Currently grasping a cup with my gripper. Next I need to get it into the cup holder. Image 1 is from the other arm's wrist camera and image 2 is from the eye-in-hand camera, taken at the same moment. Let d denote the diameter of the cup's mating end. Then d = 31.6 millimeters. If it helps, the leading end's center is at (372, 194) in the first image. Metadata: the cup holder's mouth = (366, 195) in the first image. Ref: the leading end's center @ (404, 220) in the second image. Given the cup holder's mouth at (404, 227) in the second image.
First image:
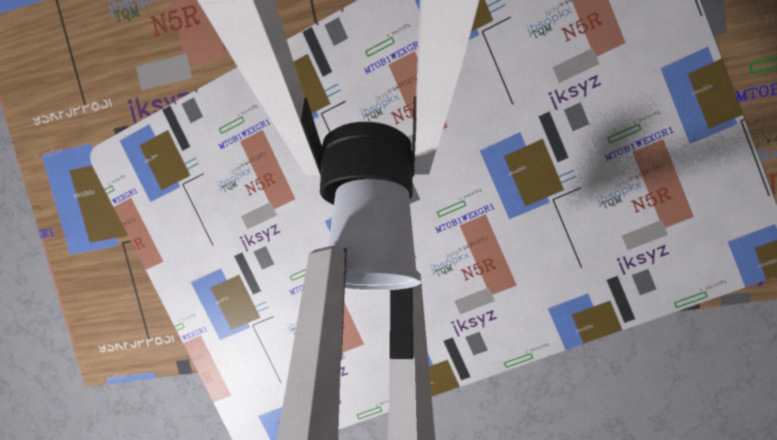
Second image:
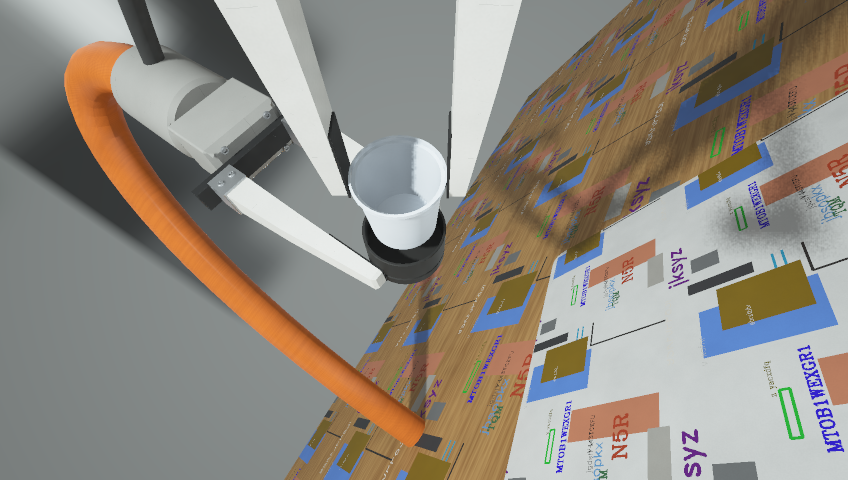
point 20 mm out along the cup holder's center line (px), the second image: (401, 205)
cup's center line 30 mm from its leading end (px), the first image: (371, 262)
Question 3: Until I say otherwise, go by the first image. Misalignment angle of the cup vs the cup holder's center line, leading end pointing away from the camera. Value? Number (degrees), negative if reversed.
1
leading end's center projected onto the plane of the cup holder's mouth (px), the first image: (372, 193)
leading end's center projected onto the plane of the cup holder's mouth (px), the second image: (404, 220)
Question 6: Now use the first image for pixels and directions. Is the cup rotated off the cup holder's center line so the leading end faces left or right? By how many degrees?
right, 1 deg
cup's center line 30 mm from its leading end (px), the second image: (399, 185)
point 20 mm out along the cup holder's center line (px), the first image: (365, 239)
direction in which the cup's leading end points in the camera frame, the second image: [0.03, 0.45, 0.89]
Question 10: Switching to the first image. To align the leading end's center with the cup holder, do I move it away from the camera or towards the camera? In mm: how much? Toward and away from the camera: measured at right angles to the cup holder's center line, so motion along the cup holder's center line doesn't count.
away, 2.5 mm
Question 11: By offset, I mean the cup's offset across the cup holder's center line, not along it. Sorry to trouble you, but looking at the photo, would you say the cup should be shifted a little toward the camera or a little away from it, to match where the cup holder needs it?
away
